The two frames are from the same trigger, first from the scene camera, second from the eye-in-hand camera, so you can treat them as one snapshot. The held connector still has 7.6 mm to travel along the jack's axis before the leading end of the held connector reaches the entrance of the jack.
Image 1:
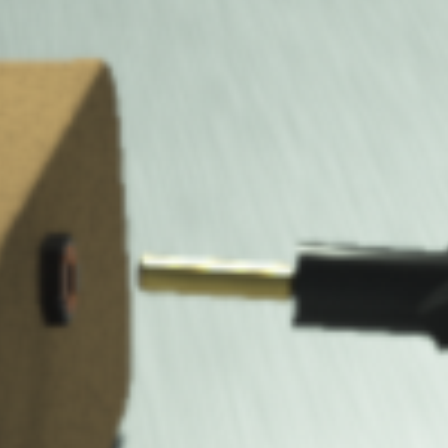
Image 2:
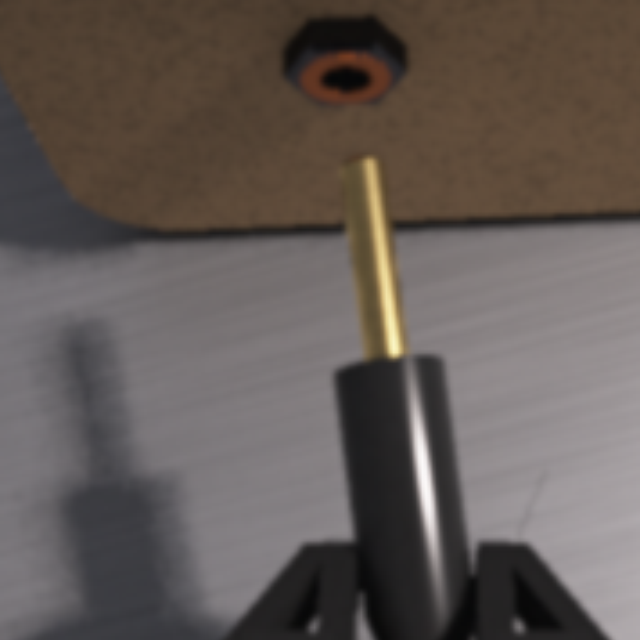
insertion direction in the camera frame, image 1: [-0.98, -0.02, 0.19]
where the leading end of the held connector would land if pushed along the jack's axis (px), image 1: (71, 274)
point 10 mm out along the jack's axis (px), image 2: (350, 189)
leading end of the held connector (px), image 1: (137, 274)
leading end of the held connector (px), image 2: (360, 161)
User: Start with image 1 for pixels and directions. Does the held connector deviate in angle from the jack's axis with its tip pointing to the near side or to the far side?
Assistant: near side
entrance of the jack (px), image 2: (345, 79)
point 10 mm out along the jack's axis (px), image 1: (156, 279)
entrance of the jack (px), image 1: (70, 279)
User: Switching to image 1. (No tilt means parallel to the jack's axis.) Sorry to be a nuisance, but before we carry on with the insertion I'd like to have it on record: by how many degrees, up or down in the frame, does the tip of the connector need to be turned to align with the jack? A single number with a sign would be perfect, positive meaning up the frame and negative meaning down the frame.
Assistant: -4°
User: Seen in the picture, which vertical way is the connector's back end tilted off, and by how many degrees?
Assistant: Down, 4°
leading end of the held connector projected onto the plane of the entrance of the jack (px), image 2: (357, 77)
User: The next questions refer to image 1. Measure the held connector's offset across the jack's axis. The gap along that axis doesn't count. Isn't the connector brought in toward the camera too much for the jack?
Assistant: No
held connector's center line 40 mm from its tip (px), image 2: (422, 623)
